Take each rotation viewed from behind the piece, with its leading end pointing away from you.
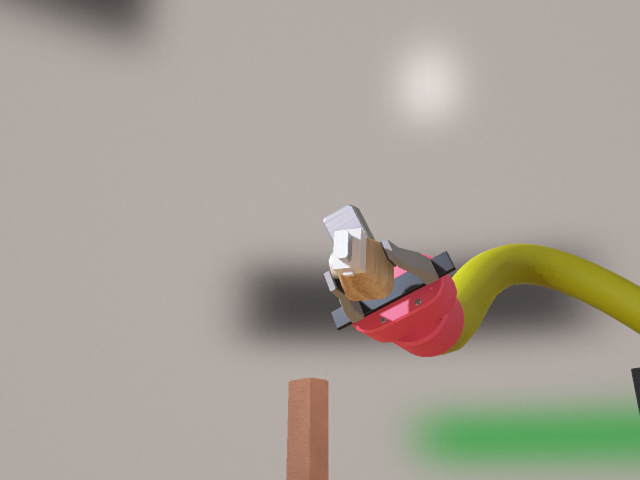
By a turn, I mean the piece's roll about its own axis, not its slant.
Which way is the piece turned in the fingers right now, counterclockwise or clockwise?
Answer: counterclockwise
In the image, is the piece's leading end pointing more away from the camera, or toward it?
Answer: toward
